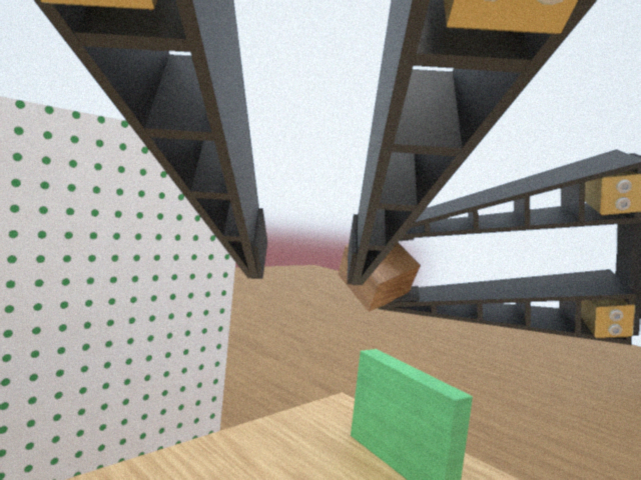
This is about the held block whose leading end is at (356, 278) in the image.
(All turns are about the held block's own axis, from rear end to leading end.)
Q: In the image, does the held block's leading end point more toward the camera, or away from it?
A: toward

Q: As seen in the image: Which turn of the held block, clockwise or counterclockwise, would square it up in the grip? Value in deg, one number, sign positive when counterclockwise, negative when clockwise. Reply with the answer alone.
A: 31

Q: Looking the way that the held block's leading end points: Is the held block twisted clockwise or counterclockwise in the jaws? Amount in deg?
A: 31° counterclockwise
